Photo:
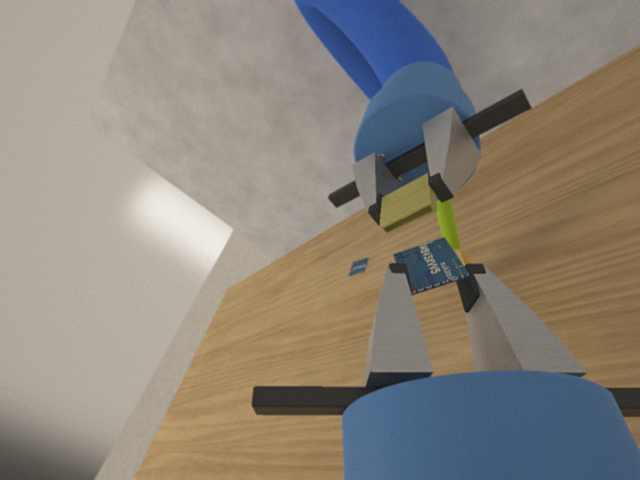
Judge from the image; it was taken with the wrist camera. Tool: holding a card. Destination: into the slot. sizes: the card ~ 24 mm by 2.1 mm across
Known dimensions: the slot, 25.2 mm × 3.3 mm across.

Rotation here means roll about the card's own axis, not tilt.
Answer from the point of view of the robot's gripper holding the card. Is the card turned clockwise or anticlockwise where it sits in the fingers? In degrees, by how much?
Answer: anticlockwise, 22.8°
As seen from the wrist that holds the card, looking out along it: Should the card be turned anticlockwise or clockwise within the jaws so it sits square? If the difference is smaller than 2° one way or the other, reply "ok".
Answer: clockwise
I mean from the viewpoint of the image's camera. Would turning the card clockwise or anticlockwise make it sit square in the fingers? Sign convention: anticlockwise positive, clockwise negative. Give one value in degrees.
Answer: -22.8
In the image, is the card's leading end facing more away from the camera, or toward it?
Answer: away
